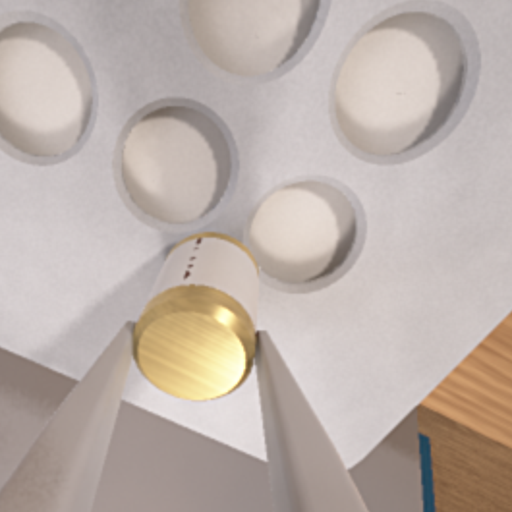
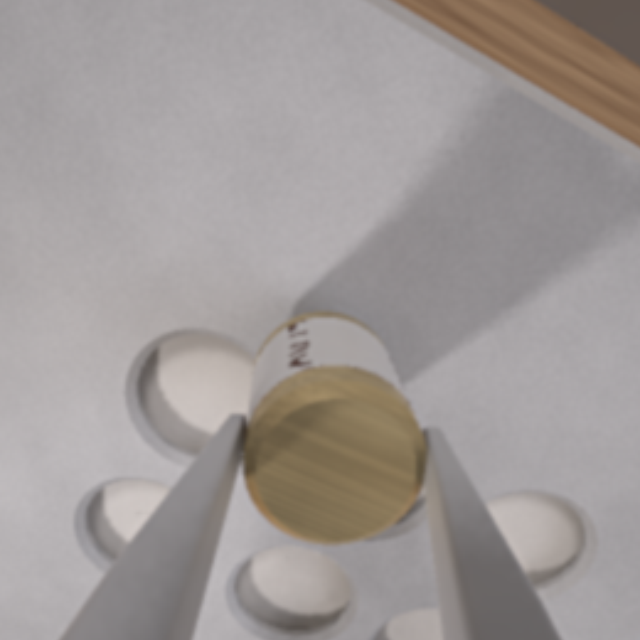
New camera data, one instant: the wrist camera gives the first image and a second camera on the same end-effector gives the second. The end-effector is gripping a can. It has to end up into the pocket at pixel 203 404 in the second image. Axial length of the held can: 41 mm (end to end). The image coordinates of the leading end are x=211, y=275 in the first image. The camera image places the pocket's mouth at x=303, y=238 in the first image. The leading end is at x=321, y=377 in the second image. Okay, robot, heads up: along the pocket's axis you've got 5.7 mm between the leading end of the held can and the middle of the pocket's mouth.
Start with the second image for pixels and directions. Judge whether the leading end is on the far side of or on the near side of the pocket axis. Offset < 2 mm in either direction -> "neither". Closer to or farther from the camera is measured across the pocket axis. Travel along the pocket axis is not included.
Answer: near side
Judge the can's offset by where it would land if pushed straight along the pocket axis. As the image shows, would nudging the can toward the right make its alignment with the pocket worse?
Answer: Yes
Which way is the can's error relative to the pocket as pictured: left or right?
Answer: Right
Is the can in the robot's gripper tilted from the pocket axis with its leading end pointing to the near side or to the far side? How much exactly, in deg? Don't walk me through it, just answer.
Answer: 6° to the far side
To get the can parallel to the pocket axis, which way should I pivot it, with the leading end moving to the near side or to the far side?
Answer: near side
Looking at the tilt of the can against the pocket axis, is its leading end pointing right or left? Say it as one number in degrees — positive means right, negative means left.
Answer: -4
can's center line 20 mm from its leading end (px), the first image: x=202, y=309
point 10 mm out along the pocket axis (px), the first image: x=309, y=249
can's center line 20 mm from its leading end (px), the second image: x=327, y=416
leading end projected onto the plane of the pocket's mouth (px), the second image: x=323, y=365
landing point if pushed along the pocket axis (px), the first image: x=211, y=268
